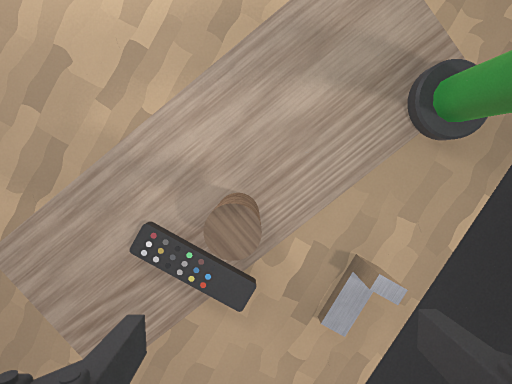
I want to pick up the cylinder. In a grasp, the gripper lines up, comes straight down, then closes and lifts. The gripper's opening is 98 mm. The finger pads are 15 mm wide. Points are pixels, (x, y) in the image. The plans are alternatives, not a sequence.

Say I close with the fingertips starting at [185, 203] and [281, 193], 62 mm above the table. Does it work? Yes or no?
No

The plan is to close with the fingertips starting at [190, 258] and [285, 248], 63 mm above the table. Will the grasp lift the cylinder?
No

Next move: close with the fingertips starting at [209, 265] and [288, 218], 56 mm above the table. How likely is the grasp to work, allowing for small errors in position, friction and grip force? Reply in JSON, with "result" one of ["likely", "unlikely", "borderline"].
{"result": "borderline"}

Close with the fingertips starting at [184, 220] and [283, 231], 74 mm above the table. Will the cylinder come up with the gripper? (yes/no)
yes

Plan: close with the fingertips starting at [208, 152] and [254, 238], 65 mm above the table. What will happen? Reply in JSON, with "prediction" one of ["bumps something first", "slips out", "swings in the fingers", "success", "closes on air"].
{"prediction": "bumps something first"}

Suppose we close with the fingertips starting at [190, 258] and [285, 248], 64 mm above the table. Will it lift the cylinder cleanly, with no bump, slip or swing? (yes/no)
no

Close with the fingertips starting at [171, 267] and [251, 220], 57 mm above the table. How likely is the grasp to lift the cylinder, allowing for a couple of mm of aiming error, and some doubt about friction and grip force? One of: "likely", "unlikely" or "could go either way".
unlikely

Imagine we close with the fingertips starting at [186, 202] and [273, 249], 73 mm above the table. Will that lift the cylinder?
Yes

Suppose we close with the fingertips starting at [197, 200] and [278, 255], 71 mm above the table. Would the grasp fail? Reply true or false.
false

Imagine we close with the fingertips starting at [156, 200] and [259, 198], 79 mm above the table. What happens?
A finger catches its edge, and pushes it aside.
